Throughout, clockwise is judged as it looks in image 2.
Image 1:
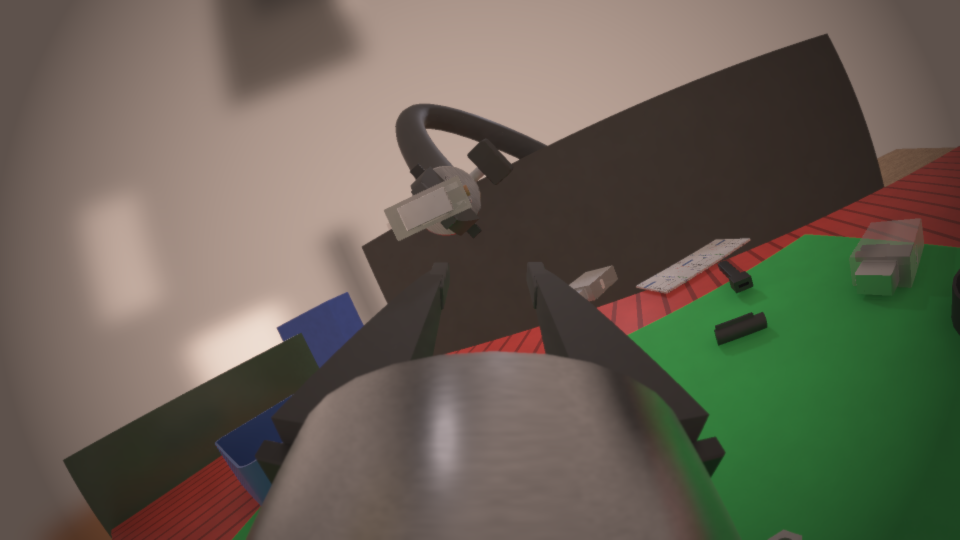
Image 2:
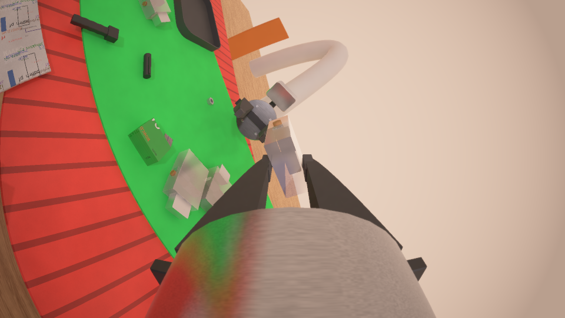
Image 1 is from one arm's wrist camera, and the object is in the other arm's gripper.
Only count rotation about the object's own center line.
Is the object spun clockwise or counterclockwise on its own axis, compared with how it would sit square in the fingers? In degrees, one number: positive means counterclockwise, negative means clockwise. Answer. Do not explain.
19
